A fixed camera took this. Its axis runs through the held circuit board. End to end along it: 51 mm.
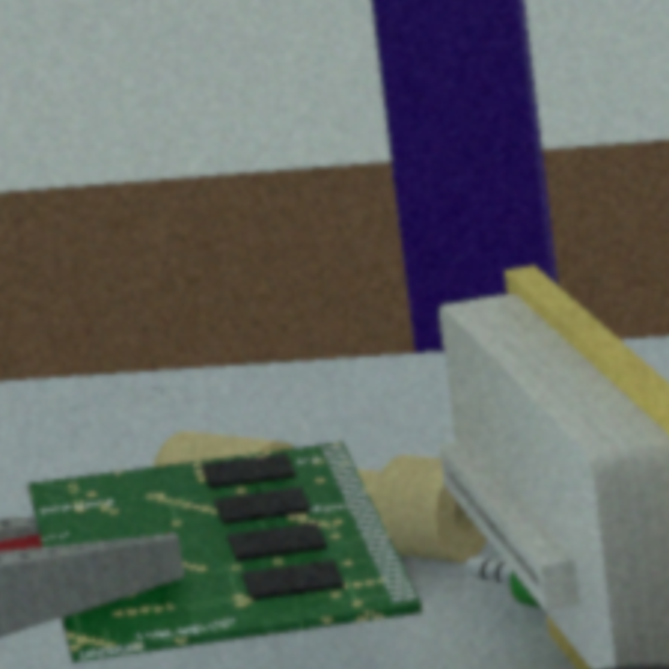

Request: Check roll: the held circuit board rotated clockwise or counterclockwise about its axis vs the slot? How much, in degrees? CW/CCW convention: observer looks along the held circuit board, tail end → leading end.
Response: Clockwise, 7°
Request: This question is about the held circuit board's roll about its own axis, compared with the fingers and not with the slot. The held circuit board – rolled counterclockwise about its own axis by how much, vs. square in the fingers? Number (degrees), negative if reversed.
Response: -16
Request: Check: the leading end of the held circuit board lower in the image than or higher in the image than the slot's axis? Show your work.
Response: Leading end at [381, 522], slot at [489, 522]
Gap along the axis ≈ 14.6 mm
Pushed straight in, it lands at [472, 506]
Its miss has a component of 19.6 px up in the image
Scale that way ≈ 6.58 px/mm
Offset = 19.6 / 6.58 = 3.0 mm
So: Higher
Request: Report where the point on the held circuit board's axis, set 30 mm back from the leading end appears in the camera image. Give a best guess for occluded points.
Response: [188, 549]
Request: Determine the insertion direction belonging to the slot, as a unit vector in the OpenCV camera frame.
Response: [0.97, -0.15, 0.19]
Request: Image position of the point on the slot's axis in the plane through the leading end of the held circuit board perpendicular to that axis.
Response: [396, 540]
